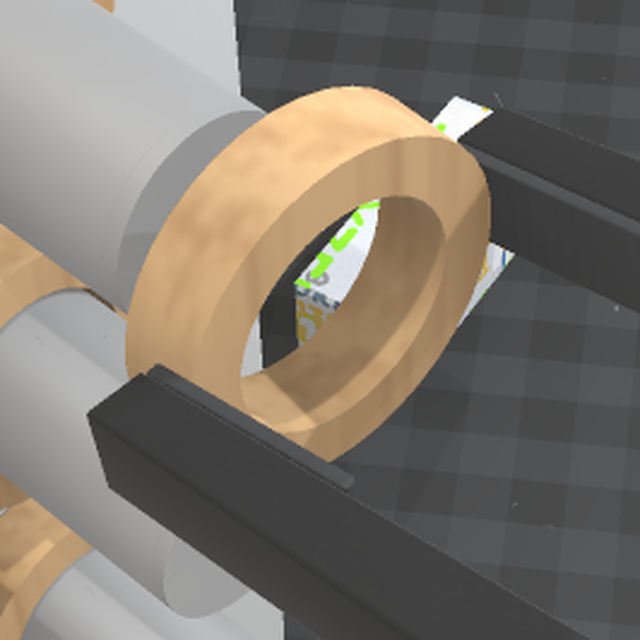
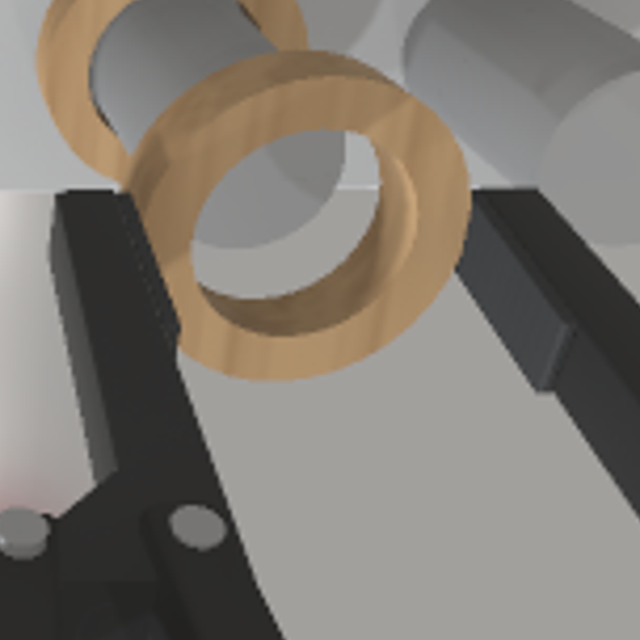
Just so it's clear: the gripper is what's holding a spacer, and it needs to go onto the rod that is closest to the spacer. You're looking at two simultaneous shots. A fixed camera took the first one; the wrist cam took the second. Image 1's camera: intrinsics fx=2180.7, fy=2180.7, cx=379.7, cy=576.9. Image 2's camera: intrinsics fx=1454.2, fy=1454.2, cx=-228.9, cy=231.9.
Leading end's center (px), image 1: (279, 264)
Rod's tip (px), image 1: (208, 222)
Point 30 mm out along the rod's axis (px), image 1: (424, 369)
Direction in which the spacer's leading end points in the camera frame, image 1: [-0.68, -0.58, 0.45]
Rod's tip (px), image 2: (248, 162)
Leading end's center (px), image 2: (272, 202)
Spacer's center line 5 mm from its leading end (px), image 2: (288, 219)
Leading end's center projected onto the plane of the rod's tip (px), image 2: (247, 169)
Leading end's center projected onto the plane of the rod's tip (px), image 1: (207, 215)
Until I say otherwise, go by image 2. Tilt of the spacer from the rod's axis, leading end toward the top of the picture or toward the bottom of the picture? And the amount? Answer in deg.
0°
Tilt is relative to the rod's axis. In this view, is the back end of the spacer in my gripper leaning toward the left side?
No
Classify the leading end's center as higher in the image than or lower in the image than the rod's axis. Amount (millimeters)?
Lower, 1 mm
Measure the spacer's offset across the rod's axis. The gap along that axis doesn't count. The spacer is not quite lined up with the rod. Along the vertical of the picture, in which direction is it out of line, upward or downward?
Downward
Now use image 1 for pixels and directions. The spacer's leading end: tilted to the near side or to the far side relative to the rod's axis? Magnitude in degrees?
Far side, 2°
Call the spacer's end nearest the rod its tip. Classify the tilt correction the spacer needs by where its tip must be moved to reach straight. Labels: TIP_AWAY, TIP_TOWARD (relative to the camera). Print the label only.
TIP_TOWARD
